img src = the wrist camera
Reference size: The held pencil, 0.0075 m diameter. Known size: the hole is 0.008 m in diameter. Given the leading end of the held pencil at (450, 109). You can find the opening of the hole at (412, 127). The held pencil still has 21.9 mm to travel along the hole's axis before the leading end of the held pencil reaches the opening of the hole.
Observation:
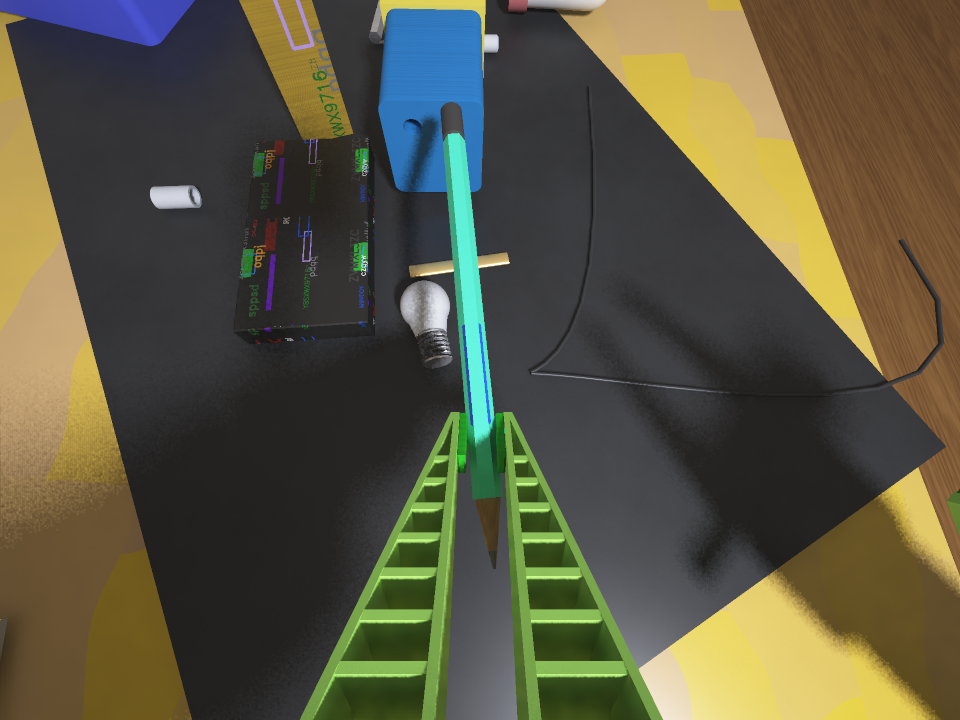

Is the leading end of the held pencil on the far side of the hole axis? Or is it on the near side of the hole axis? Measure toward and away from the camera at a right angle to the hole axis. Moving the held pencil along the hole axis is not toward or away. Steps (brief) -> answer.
Leading end at (450, 109), hole at (412, 127)
Gap along the axis ≈ 21.9 mm
Pushed straight in, it lands at (451, 65)
Its miss has a component of 65.4 px to the near side
Scale that way ≈ 2.32 px/mm
Offset = 65.4 / 2.32 = 28.2 mm
Final answer: Near side
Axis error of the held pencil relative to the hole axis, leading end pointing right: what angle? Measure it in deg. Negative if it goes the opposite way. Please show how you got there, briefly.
Leading end at (450, 109)
50 mm back along its center line: (462, 227)
If it were straight, that would be at (450, 228)
The difference has a component of 12.0 px right
At about 3.19 px/mm, that's 12.0 / 3.19 = 3.8 mm
Its tail end leans asin(3.8 / 50) = 4° that way, so its leading end points left
Final answer: -4
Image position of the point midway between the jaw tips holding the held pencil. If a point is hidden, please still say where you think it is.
(481, 420)
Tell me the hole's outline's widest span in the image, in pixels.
19 px
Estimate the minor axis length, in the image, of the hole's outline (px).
16 px
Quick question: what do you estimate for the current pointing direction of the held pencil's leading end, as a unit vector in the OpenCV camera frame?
[-0.09, -0.94, 0.33]
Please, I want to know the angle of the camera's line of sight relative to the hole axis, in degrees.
41 degrees
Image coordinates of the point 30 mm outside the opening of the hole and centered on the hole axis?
(409, 183)
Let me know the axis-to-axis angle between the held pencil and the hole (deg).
4 degrees
